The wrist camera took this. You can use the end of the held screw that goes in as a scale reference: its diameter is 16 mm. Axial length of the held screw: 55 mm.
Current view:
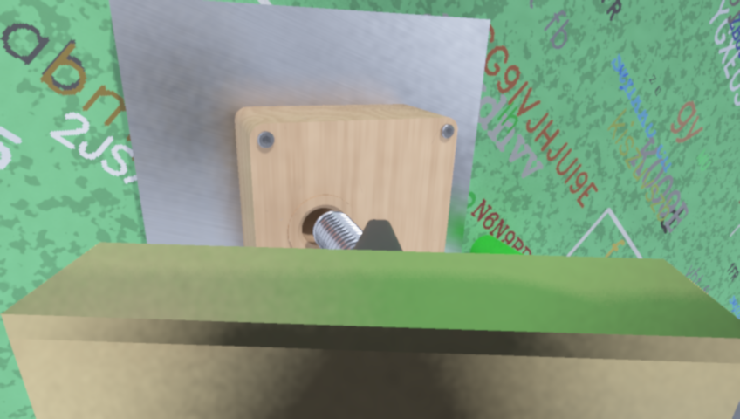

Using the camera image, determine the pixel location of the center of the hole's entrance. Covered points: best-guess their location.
(323, 228)
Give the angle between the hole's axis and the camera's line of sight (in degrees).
29°
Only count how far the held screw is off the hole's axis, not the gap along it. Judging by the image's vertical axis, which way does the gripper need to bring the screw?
Down
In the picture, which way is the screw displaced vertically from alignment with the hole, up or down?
Up
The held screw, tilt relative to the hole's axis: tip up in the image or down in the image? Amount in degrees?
0°
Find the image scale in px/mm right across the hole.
2.4
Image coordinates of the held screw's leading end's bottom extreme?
(332, 245)
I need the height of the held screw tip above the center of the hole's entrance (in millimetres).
6.3 mm
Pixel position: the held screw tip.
(332, 229)
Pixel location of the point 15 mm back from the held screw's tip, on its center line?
(345, 245)
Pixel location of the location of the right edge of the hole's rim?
(342, 225)
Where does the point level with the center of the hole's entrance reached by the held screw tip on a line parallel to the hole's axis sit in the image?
(327, 223)
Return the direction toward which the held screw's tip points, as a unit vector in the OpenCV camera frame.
[-0.39, -0.34, 0.85]
